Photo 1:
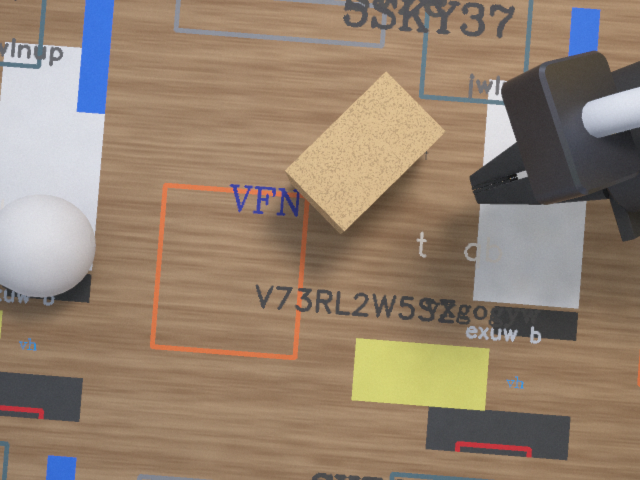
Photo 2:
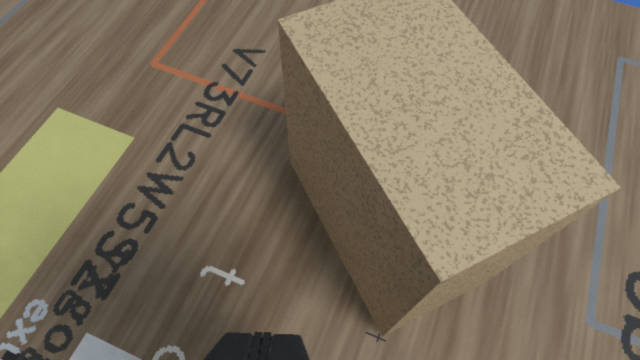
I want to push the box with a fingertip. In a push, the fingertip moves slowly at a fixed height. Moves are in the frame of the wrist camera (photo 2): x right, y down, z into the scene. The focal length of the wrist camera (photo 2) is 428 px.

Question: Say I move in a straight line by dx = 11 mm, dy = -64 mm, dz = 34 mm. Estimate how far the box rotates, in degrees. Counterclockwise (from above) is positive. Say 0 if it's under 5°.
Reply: -17

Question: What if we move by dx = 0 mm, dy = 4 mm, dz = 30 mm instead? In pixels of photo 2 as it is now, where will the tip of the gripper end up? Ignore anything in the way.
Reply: (278, 321)

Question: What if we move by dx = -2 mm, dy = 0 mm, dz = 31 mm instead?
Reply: (271, 308)

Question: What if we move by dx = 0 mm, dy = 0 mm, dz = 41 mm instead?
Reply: (281, 296)
